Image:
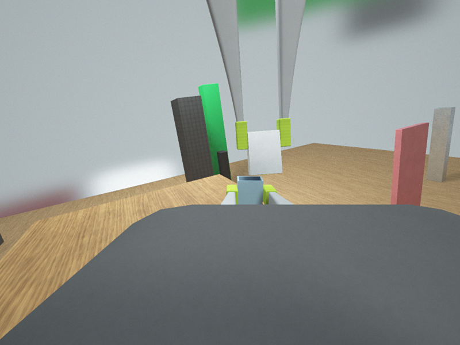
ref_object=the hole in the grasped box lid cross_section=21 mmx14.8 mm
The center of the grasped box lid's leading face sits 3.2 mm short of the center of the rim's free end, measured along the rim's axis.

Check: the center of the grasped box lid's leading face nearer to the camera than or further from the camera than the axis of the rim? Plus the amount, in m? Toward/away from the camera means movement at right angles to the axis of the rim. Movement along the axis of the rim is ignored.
Hard to tell from this view: somewhere between 0.0020 m nearer and 0.0090 m further. A closer look or another angle would help.
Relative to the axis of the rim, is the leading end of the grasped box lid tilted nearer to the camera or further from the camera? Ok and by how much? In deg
nearer, 15 degrees
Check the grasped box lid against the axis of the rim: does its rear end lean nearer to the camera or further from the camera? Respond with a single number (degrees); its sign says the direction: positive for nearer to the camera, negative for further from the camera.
-15
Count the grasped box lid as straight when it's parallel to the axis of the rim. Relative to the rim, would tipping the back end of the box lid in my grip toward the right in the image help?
Yes
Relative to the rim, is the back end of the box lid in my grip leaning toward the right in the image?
No
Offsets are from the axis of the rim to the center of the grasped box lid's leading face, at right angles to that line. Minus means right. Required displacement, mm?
11.3 mm
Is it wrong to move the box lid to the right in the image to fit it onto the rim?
Yes
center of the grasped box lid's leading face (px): (264, 174)
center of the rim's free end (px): (249, 178)
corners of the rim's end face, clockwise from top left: (237, 176), (261, 176), (263, 181), (237, 181)
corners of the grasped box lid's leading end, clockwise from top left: (248, 175), (277, 173), (282, 173), (250, 175)
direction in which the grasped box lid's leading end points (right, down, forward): [0.07, 1.00, 0.00]
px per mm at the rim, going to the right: 1.3
